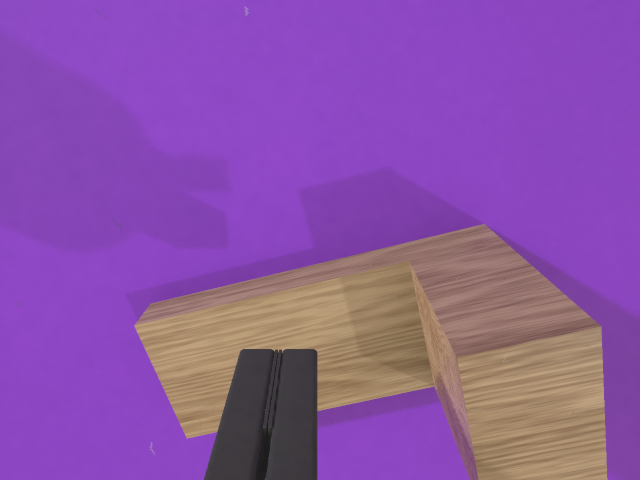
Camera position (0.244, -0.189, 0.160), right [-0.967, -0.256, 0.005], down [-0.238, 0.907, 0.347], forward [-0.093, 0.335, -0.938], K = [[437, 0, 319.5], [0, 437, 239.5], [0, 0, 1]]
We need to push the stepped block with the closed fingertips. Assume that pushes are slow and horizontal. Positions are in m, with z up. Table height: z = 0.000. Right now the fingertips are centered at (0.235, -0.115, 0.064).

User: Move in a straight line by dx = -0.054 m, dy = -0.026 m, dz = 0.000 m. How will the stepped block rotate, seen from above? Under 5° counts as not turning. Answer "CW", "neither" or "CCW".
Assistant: CW

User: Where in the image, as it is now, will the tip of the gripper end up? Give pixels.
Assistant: (506, 335)

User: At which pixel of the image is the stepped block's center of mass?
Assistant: (393, 346)

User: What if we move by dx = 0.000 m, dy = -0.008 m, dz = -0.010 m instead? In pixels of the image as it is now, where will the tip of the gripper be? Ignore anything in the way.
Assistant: (288, 328)

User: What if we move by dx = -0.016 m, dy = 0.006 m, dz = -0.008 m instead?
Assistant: (330, 382)
